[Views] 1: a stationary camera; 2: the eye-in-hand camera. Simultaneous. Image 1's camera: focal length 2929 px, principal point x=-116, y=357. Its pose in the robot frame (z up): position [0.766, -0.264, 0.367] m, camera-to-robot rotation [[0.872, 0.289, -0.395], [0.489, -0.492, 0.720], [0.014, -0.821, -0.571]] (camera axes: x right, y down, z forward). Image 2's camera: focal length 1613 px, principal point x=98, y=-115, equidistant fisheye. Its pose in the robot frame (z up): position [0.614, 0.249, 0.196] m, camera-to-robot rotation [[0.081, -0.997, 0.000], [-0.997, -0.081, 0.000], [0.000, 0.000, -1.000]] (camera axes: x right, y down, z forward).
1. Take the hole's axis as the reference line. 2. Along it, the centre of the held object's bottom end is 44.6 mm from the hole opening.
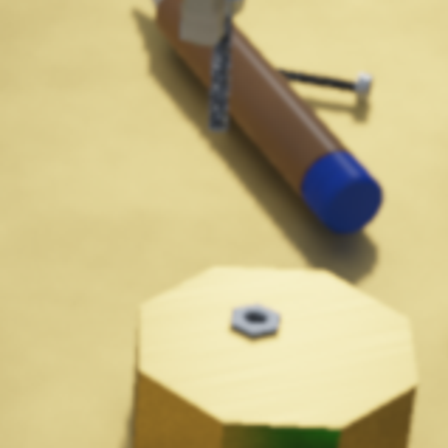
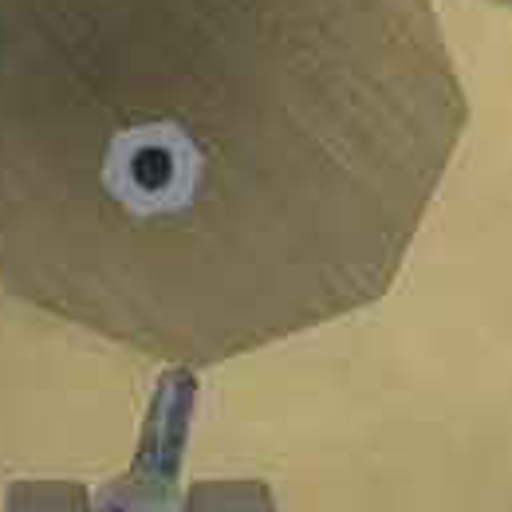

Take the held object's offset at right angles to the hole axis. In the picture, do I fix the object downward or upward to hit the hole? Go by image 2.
Fix it upward in the picture.
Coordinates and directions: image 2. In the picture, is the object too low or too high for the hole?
It's too low in the picture.
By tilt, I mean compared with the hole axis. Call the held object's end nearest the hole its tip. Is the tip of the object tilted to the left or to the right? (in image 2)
The tip is tilted to the right.
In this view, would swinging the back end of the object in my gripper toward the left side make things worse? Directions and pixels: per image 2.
Yes
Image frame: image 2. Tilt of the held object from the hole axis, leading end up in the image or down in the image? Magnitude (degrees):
4° up
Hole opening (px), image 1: x=255, y=317
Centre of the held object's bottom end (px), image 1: x=217, y=129
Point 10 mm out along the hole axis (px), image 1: x=259, y=278
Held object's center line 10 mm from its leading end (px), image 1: x=220, y=84
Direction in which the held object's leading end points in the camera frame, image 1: [-0.01, 0.90, 0.43]
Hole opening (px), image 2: x=153, y=168
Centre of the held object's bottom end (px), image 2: x=178, y=386
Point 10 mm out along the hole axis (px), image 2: x=156, y=183
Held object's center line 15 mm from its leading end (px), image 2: x=159, y=453
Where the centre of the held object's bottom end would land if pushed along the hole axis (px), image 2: x=159, y=270
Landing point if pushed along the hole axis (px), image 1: x=201, y=305
